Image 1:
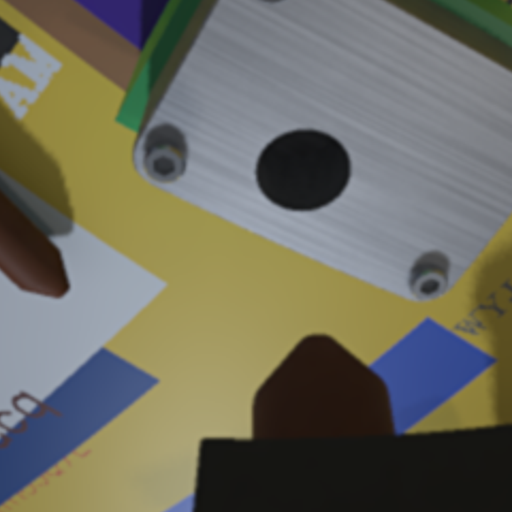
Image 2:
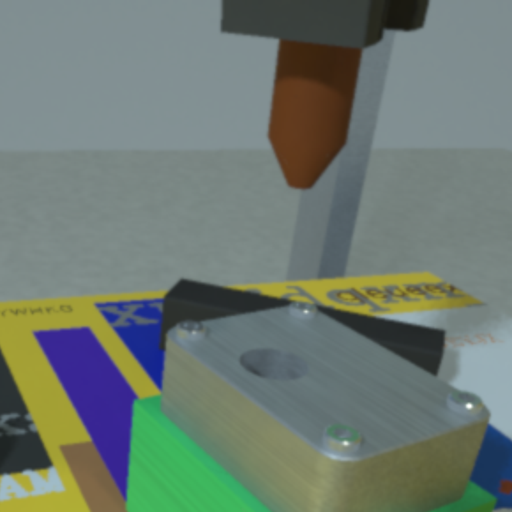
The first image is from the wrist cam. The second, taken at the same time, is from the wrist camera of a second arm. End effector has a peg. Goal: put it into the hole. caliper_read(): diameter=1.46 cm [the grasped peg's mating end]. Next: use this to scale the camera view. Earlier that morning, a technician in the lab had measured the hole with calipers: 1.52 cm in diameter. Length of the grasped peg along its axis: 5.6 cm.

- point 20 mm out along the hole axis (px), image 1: (311, 245)
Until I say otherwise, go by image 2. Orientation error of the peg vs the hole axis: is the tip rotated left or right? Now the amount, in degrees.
1° right
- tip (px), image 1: (317, 347)
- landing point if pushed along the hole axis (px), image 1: (300, 180)
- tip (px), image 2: (299, 185)
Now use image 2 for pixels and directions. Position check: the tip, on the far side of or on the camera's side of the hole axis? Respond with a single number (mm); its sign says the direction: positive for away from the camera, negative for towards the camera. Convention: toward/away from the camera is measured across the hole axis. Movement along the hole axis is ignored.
-1
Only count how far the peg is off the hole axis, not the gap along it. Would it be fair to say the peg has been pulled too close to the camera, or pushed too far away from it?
pulled
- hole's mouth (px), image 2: (274, 363)
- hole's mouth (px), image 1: (303, 171)
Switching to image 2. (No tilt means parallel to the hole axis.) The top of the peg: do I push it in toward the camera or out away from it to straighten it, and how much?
Out away from the camera, 3 degrees
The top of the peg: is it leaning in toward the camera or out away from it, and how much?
In toward the camera, 3 degrees
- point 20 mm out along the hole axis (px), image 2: (289, 276)
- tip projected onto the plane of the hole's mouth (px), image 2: (269, 365)
